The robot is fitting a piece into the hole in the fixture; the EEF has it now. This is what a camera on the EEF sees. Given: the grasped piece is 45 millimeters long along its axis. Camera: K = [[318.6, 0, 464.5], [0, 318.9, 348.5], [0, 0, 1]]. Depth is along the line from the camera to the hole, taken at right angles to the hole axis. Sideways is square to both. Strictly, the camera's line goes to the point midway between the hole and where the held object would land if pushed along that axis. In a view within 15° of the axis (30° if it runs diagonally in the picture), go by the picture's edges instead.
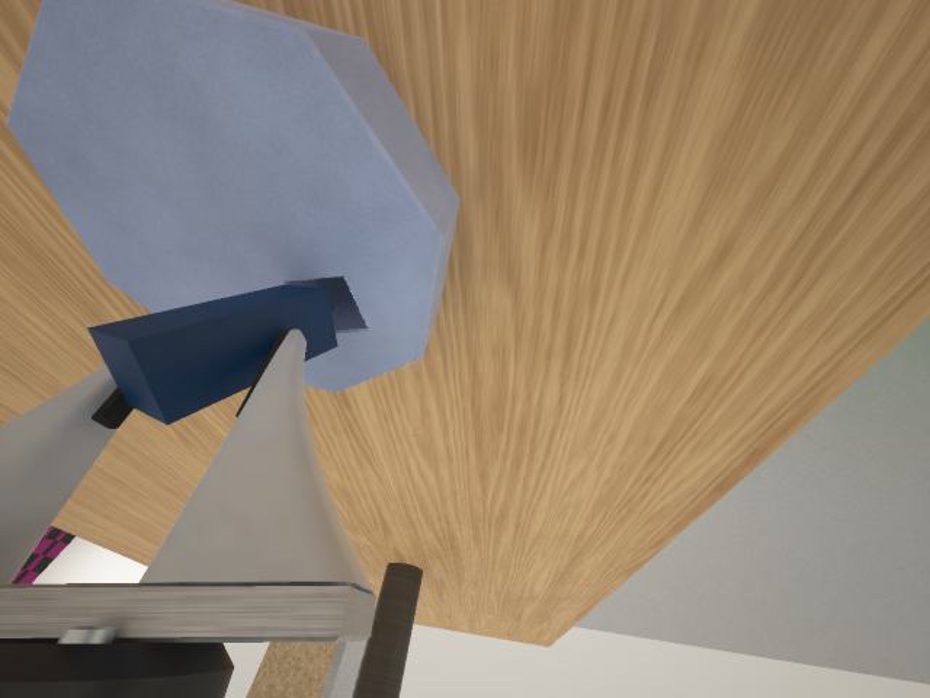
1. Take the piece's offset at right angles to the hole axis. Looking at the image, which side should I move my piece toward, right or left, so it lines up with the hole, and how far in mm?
Right, 2 mm

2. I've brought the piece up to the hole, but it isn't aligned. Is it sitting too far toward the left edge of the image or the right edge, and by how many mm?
The left edge, 2 mm

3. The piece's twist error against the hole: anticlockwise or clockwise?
The twist error is clockwise.

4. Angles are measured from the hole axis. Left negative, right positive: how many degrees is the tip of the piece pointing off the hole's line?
25.3°

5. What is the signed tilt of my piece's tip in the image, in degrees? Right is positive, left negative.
25.3°
